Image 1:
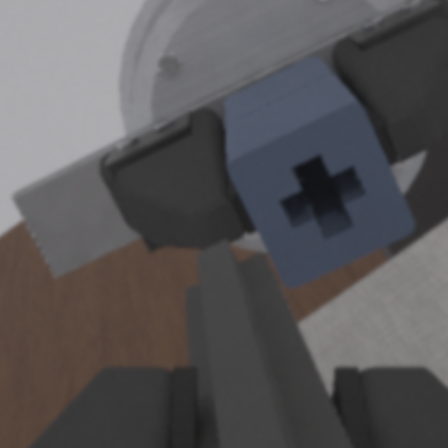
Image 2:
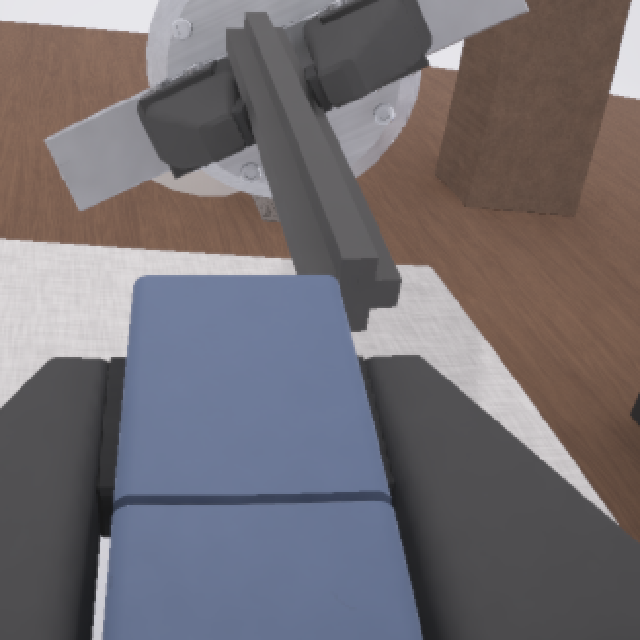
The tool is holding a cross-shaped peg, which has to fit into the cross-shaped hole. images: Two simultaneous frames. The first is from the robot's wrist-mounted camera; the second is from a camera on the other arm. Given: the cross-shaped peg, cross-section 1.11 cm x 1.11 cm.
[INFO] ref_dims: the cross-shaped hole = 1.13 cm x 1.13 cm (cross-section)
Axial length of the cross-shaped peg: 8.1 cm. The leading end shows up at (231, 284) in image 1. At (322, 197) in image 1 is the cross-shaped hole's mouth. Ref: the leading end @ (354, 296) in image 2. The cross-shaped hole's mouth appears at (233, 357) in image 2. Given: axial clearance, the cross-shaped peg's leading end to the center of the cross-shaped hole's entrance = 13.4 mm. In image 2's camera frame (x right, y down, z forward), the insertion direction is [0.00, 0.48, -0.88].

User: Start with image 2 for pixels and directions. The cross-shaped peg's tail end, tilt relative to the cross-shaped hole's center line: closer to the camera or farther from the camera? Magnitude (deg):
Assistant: closer, 4.8 deg
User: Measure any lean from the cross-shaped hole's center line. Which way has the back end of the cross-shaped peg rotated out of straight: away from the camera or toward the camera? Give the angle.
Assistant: Toward the camera, 4.8°
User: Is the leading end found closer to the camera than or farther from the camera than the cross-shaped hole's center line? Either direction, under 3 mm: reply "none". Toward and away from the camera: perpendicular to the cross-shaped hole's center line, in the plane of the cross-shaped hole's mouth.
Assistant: farther
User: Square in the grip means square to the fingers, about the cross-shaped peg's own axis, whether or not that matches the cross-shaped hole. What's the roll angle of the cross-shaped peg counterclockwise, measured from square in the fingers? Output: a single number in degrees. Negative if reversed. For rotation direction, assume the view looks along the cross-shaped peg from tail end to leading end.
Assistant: 26.9
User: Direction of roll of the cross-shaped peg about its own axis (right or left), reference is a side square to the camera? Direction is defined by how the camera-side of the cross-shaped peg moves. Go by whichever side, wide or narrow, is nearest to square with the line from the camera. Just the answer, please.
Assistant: right
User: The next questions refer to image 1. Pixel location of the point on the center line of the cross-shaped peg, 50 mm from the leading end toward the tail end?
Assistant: (266, 424)
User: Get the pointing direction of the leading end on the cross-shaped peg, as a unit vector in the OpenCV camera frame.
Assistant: [0.00, -0.16, 0.99]
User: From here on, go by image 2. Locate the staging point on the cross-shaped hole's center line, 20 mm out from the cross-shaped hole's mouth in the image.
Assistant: (226, 256)
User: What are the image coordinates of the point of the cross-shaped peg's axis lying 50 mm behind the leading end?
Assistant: (282, 108)
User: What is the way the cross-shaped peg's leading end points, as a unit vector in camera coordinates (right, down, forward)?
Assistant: [0.08, 0.54, -0.84]
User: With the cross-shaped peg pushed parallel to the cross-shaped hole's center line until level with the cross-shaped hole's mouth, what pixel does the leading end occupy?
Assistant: (374, 367)
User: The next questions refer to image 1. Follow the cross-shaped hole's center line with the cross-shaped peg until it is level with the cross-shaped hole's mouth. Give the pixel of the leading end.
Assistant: (229, 253)
